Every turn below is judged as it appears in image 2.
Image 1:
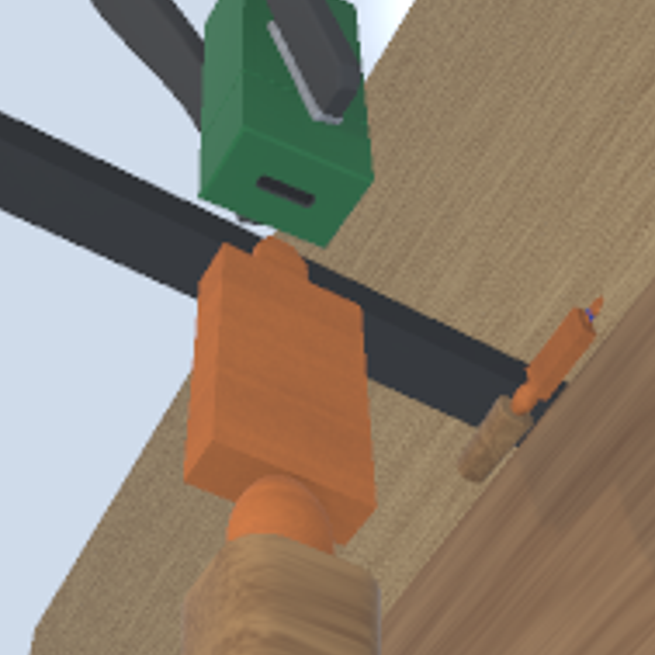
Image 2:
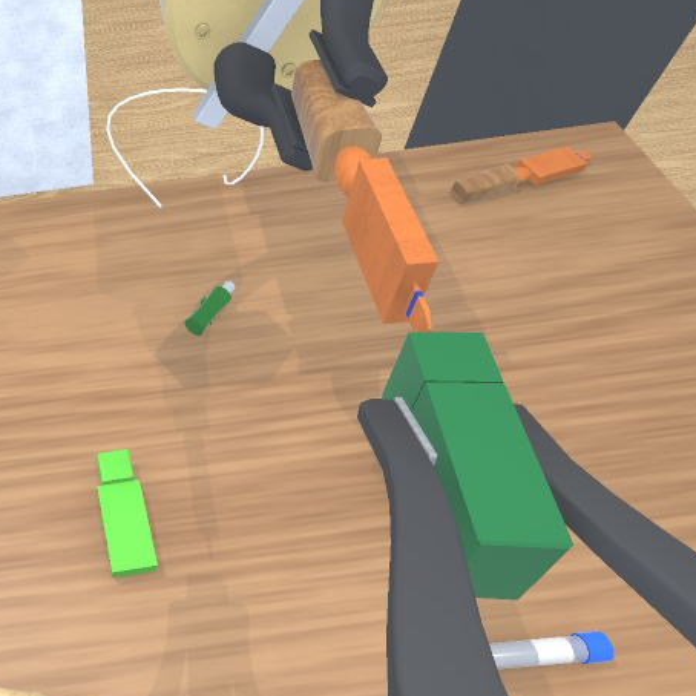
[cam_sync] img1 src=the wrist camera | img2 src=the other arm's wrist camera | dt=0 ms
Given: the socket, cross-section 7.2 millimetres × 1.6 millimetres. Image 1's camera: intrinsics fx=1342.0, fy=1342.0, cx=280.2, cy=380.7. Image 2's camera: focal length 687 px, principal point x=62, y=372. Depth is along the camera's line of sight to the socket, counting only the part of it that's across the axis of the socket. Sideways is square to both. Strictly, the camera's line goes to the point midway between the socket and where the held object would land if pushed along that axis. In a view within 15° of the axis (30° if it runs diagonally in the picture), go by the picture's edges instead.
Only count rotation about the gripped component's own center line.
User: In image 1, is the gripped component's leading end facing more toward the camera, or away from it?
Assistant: away
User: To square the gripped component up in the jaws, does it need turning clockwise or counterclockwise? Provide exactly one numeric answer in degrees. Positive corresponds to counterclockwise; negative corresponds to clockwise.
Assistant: -29
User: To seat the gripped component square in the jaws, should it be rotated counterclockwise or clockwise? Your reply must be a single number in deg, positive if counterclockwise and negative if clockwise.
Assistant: -29
